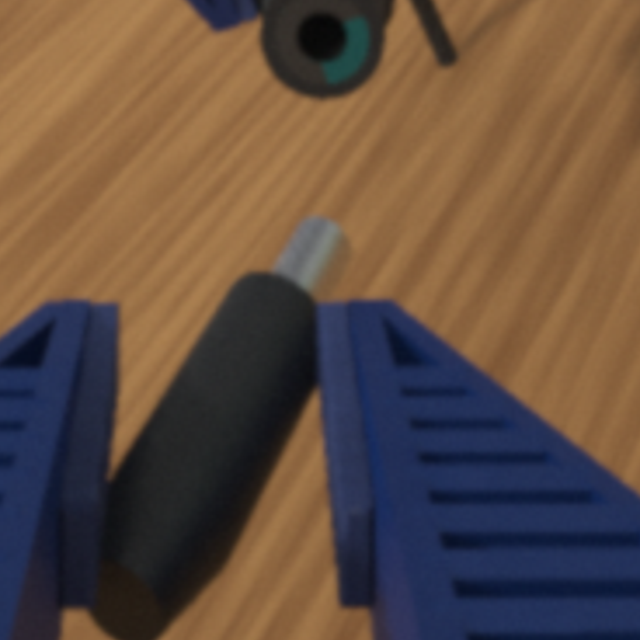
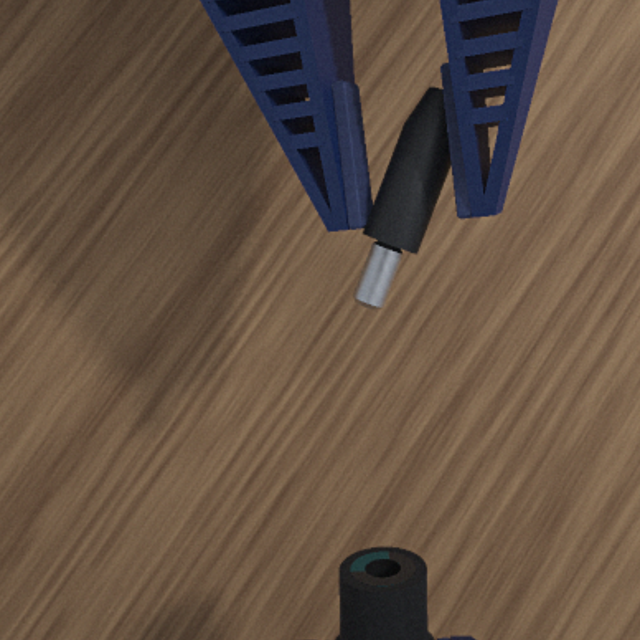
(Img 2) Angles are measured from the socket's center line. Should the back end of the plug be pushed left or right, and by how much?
Left, 22°
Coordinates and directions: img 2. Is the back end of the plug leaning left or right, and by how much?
Right, 22°
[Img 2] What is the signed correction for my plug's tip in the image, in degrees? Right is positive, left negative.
22°
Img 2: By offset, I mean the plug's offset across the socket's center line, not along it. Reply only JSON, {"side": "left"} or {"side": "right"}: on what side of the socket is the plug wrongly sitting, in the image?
{"side": "left"}
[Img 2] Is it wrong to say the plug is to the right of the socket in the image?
Yes
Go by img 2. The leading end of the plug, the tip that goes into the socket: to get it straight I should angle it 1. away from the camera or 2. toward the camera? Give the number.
1
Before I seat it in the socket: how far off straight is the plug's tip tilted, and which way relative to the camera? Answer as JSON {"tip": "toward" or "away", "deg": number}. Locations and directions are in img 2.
{"tip": "toward", "deg": 2}
